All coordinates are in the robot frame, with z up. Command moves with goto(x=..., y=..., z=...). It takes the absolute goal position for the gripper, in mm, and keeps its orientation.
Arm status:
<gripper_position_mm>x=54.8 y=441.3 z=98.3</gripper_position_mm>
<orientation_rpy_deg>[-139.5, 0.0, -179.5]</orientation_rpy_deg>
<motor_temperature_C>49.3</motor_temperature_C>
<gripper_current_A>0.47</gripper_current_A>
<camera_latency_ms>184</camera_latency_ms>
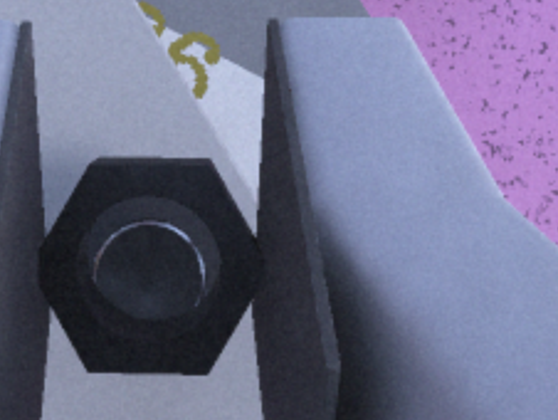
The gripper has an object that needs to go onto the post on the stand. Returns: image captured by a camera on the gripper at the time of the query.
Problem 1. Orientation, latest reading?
[-139.5, 0.0, -179.5]
